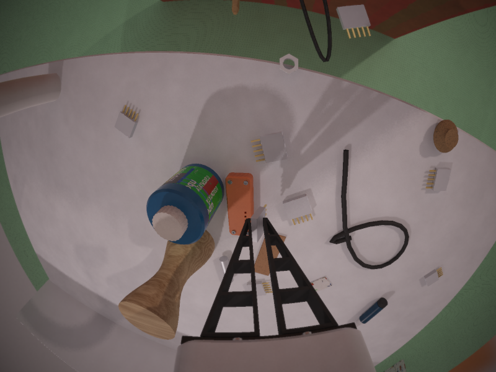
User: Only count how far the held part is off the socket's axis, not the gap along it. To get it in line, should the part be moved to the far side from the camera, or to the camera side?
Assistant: To the far side from the camera, 20.7 mm.
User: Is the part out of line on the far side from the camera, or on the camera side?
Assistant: On the camera side, 20.7 mm.
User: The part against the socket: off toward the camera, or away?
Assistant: toward the camera
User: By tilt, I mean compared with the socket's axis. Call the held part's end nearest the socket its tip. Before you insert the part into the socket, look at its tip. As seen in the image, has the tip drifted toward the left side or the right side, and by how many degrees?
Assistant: The right side, 13 degrees
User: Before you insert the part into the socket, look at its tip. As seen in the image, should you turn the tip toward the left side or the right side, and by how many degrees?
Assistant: The left side, 13 degrees
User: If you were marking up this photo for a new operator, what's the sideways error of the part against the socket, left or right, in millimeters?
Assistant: Right, 18.5 mm
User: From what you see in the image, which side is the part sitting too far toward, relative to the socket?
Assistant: The right
